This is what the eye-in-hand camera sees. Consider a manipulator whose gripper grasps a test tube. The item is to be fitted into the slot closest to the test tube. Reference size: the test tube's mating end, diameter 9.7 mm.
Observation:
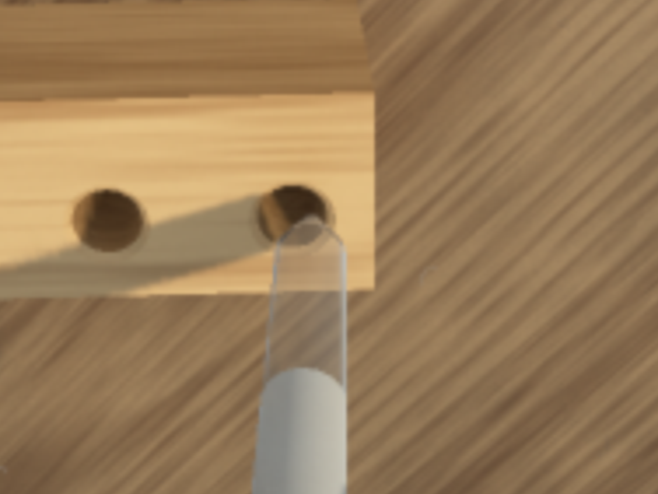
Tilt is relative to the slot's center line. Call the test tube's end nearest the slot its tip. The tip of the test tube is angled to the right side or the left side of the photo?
It is angled to the right side.

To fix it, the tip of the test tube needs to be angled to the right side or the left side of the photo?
It needs to be angled to the left side.

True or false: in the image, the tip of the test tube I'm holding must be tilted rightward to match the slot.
False

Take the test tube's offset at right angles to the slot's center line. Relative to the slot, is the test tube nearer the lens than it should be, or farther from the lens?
Nearer

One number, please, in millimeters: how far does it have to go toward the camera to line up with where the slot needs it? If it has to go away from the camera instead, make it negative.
-2 mm

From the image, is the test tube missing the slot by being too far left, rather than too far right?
No

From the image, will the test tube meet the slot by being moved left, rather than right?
Yes
